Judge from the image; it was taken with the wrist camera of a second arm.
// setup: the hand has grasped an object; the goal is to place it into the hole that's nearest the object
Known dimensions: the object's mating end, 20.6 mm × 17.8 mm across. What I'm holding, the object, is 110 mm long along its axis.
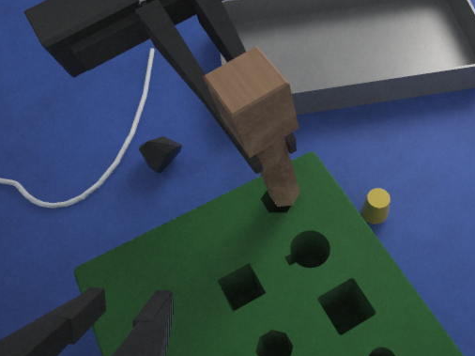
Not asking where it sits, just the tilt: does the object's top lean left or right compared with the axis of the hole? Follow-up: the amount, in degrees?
7° left
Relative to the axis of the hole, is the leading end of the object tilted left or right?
right
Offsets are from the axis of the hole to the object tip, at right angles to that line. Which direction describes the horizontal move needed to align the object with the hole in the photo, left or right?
Left
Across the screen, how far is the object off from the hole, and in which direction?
4.7 mm to the right
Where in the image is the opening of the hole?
(278, 198)
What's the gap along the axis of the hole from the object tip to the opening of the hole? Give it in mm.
1.3 mm
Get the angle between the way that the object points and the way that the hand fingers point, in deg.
77
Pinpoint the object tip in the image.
(284, 194)
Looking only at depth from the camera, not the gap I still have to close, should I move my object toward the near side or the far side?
Toward the near side.
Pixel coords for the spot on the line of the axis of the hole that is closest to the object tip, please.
(278, 197)
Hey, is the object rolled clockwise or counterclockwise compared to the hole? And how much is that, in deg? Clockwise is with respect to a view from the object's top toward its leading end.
2° counterclockwise
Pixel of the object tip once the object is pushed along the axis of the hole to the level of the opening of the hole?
(284, 195)
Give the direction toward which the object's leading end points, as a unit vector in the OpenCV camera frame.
[0.13, 0.43, 0.89]
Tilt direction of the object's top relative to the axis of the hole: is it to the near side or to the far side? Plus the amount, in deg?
1° to the near side
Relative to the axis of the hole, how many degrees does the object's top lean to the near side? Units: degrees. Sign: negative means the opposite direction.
1
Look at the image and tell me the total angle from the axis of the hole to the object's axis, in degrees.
7
